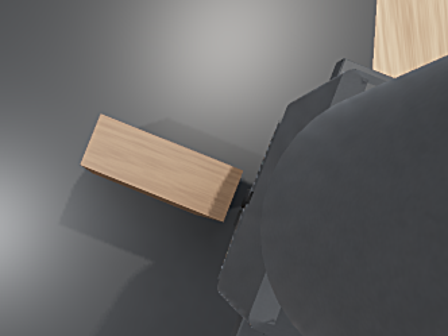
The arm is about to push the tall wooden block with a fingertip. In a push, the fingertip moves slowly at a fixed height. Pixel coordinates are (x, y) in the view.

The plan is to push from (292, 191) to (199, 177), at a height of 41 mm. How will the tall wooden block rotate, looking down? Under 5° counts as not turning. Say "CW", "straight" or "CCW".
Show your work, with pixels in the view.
In the view, it goes mostly left.
The center of mass is at (155, 172).
The push's line passes through the center of mass.
Pushing left, through the center of mass, slides it with almost no turn.
Answer: straight
